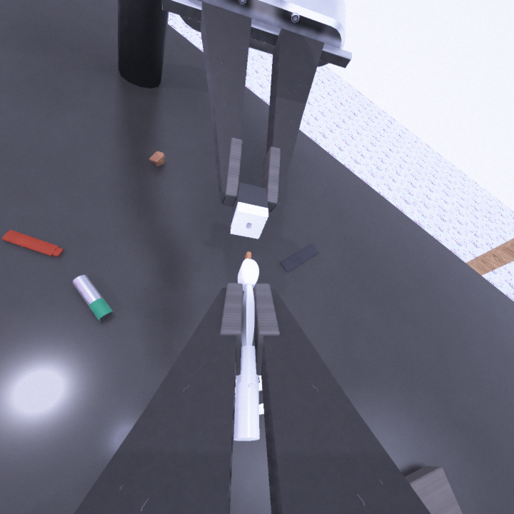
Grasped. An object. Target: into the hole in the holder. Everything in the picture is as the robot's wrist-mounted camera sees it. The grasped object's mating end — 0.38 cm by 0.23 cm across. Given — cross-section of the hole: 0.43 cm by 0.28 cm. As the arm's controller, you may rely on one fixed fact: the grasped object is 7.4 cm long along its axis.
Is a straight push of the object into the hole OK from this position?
Yes. It's lined up and straight, so push it straight in.
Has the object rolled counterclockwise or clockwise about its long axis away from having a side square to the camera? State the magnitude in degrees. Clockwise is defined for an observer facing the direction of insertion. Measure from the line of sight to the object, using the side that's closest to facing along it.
Unclear from this view: somewhere between 40.0° clockwise and 5.0° counterclockwise. I'd look again from closer, or from another side.
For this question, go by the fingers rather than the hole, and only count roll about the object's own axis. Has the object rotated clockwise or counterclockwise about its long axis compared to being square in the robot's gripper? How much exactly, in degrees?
Can't tell exactly from this view: probably between 33.0° clockwise and 12.0° counterclockwise. I'd look again from closer, or from another side.
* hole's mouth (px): (248, 225)
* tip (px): (248, 254)
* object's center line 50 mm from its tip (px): (247, 360)
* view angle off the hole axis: 44.3°
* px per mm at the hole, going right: 1.9
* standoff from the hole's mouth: 19 mm
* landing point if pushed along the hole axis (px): (248, 225)
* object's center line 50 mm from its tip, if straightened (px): (247, 360)
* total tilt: 0.2°
